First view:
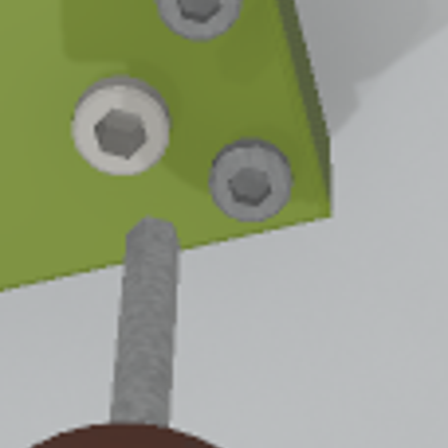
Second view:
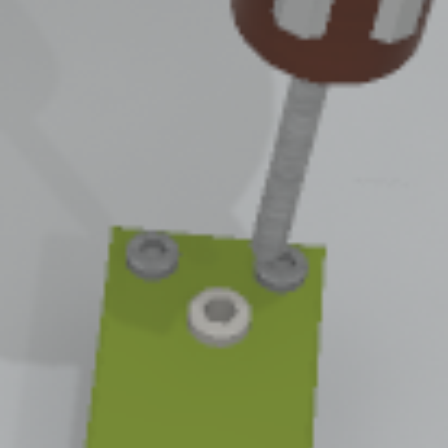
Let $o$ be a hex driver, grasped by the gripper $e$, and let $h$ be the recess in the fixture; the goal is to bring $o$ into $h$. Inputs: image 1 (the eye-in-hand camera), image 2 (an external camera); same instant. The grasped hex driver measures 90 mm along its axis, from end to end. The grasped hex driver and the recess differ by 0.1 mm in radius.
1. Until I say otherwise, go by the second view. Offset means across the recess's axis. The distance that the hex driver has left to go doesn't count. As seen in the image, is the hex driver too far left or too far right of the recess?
Too far right

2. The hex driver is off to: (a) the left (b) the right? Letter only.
b

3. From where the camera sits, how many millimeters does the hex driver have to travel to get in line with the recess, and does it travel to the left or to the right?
4.7 mm, to the left

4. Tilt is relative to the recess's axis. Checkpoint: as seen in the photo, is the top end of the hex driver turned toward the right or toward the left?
right

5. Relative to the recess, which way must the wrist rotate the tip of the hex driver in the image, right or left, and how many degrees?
Right, 4.3 degrees

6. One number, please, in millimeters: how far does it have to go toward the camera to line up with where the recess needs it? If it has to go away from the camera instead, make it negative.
+1.9 mm
